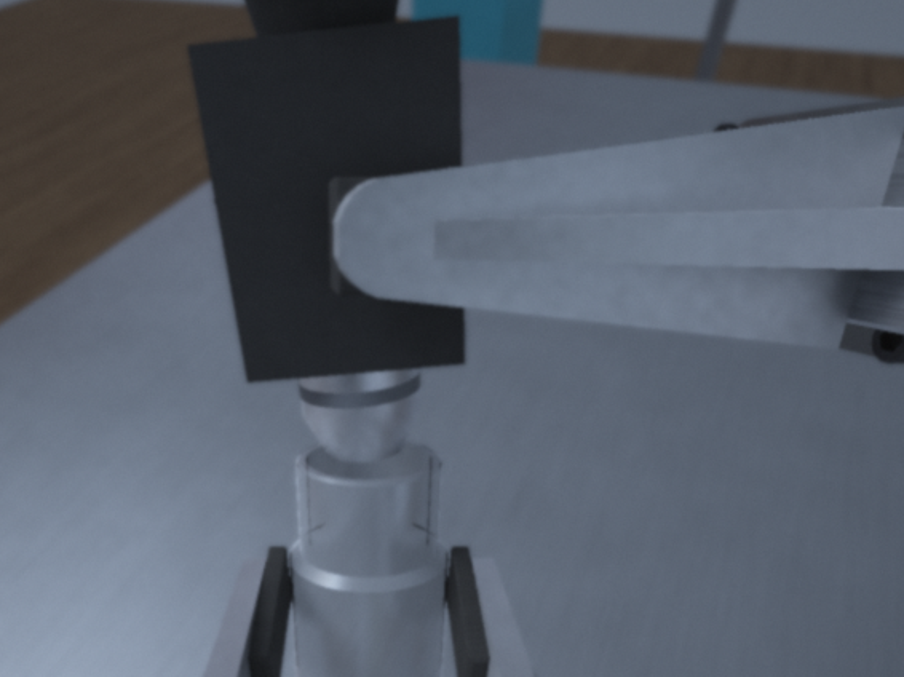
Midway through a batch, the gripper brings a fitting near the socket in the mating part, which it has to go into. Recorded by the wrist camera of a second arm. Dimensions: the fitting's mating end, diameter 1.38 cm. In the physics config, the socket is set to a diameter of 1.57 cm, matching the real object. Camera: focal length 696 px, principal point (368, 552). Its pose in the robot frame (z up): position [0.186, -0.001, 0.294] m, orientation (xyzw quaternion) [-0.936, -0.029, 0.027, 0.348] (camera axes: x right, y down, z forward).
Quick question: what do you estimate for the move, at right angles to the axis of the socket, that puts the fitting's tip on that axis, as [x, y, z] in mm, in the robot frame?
[0.1, 3.1, -1.3]

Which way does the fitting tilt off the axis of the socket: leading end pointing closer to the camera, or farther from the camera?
Farther

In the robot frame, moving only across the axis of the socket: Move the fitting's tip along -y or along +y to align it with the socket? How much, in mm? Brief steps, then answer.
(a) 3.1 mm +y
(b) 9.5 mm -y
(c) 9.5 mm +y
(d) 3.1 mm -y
Move right ≈ 0.4 mm, along [1.00, 0.08, -0.03]
Move farther from the camera ≈ 3.3 mm, along [-0.08, 0.92, -0.39]
y: 0.4 × 0.08 + 3.3 × 0.92 = 3.1 mm
So: a

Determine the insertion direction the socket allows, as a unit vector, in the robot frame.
[0.00, -0.39, -0.92]

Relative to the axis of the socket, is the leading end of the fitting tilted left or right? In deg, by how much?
5° right

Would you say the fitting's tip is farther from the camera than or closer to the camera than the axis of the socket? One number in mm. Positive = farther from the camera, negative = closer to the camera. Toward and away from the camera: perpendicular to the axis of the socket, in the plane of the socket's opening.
-3.3

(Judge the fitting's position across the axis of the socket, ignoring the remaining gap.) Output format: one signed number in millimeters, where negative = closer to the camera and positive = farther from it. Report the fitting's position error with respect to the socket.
-3.3

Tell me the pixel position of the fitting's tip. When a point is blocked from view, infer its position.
(365, 447)

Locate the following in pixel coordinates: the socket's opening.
(368, 457)

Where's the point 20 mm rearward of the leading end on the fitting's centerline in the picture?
(348, 268)

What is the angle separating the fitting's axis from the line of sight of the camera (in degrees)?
68

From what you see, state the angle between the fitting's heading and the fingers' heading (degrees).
96

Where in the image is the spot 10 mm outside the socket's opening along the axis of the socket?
(368, 376)

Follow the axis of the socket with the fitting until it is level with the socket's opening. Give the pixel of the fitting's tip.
(365, 466)
